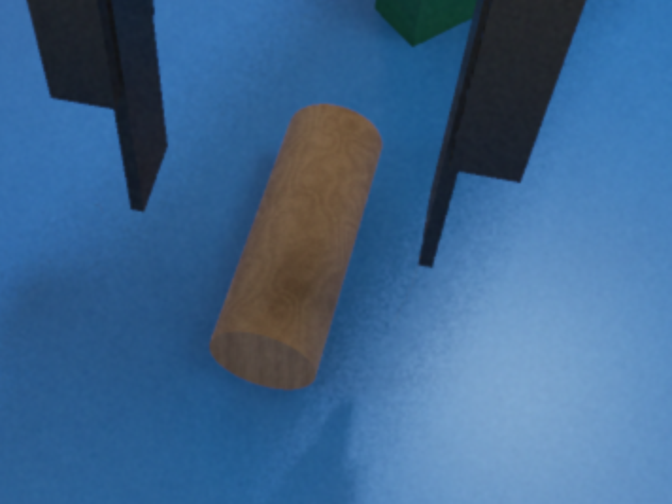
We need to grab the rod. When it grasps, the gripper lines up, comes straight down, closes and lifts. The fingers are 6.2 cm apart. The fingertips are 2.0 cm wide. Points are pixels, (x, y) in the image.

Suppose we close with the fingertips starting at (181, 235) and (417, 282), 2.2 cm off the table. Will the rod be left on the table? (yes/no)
yes
